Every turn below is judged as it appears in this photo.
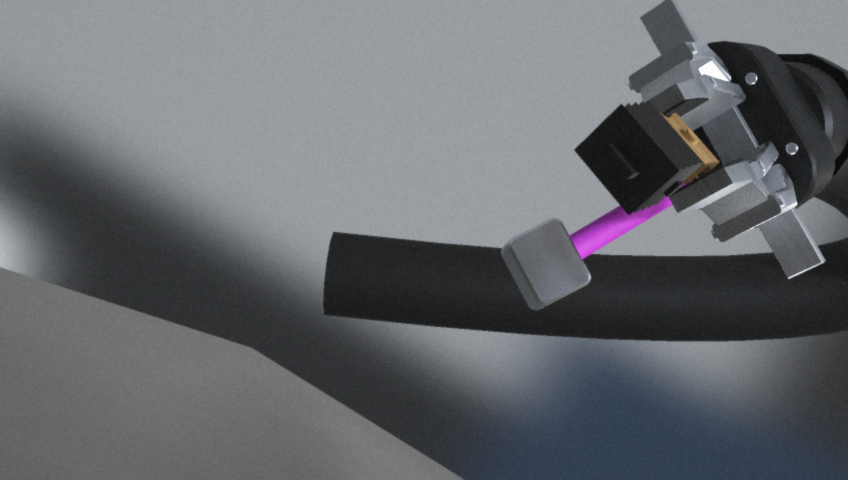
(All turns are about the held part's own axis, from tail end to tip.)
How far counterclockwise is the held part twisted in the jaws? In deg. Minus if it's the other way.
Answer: 12

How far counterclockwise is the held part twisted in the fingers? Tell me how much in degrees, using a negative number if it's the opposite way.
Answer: 12
